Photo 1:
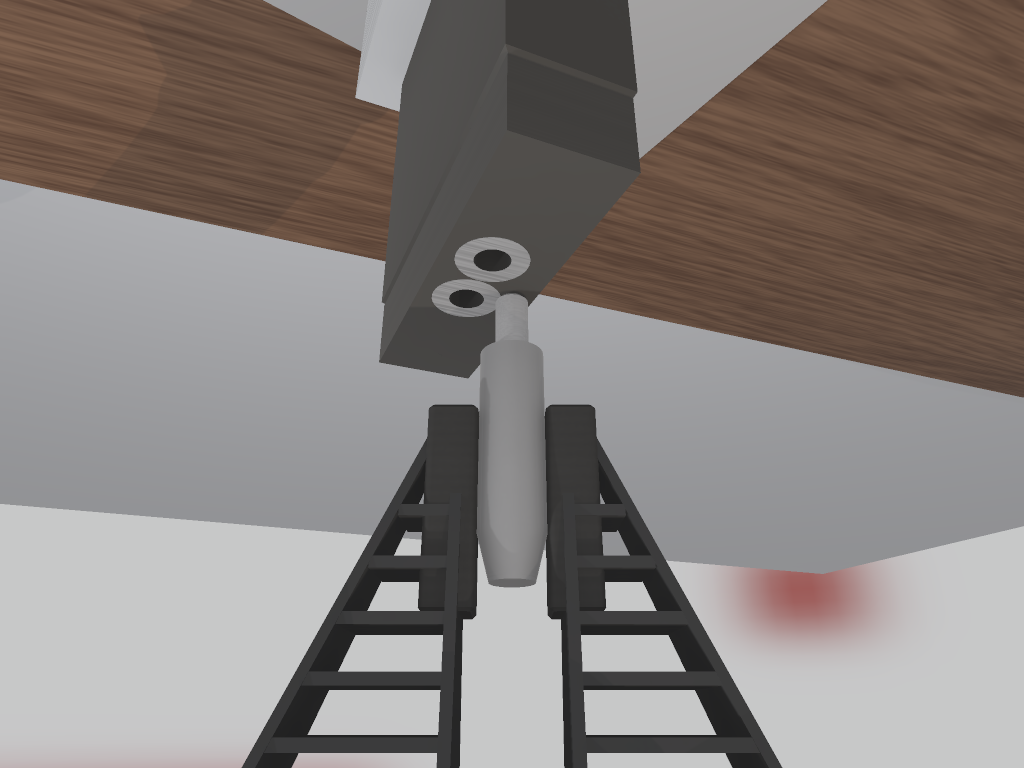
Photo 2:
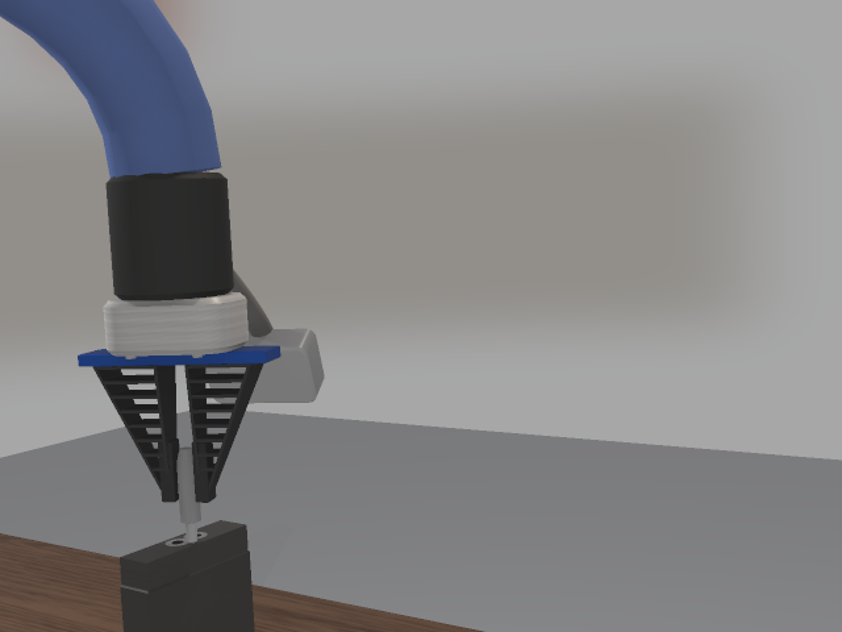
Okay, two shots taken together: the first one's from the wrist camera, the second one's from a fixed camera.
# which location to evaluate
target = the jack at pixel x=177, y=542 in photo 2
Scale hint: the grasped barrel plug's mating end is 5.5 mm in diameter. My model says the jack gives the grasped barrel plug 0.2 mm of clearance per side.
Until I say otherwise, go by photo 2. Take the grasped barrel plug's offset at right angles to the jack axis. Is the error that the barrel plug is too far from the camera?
No
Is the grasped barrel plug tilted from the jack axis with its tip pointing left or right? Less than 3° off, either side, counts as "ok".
ok
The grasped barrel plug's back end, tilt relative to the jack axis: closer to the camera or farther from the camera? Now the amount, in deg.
1° farther
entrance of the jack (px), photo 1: (466,298)
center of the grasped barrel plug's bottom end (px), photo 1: (511,299)
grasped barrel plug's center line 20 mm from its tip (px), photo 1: (511,405)
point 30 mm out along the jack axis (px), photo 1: (461,465)
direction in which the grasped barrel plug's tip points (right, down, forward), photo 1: [0.00, -0.90, 0.45]
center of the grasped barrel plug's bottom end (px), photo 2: (192,542)
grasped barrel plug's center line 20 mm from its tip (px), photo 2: (189,502)
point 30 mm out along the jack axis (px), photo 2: (173,483)
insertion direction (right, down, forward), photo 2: [0.05, 0.99, 0.09]
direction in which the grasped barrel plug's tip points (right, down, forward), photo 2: [0.04, 1.00, 0.08]
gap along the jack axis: 0.2 mm
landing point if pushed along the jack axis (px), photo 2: (192,542)
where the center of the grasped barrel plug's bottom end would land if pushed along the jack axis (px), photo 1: (511,298)
